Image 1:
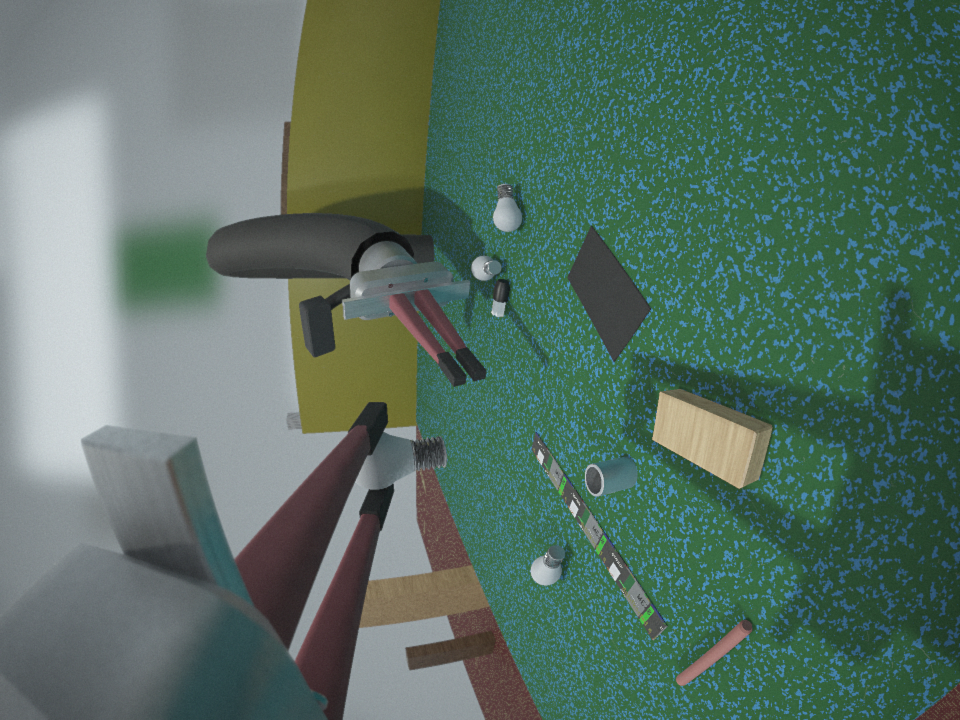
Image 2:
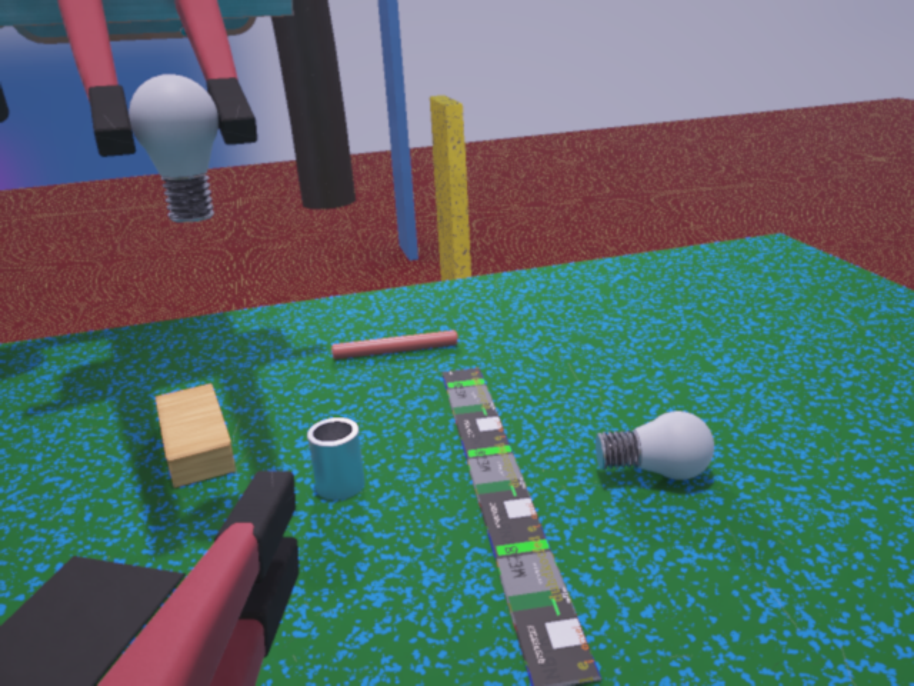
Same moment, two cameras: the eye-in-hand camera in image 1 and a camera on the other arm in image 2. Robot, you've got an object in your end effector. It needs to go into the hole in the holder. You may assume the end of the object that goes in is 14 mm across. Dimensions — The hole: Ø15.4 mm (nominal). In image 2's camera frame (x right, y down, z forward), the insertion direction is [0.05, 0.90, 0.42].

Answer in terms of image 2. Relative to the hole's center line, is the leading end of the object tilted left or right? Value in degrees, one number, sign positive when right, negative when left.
-2
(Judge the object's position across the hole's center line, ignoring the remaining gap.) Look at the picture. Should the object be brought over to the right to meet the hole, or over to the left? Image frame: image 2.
right
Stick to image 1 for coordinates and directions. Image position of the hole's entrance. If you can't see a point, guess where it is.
[593, 480]
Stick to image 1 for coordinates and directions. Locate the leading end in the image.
[443, 451]
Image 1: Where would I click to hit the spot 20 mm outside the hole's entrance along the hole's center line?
[562, 487]
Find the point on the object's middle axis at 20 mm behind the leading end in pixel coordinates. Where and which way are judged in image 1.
[397, 457]
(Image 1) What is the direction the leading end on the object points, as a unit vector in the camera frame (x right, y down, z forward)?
[0.95, -0.07, 0.30]
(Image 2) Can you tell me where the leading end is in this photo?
[192, 216]
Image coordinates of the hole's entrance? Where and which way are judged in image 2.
[332, 431]
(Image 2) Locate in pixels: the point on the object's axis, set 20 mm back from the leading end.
[180, 151]
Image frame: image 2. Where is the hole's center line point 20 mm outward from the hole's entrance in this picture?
[325, 383]
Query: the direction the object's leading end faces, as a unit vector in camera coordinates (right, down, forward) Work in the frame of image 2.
[0.03, 0.91, 0.41]
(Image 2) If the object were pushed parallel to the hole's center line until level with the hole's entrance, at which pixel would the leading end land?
[239, 447]
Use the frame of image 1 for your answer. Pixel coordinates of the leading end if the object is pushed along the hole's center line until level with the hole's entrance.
[607, 428]
